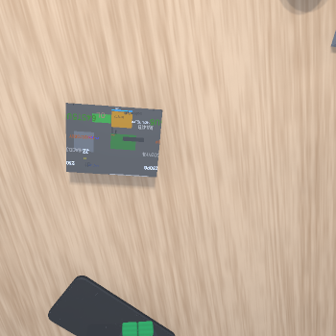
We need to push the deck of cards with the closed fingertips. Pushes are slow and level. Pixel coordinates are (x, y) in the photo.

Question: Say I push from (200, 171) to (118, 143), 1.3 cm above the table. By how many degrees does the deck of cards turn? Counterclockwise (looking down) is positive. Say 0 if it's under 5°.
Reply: 0
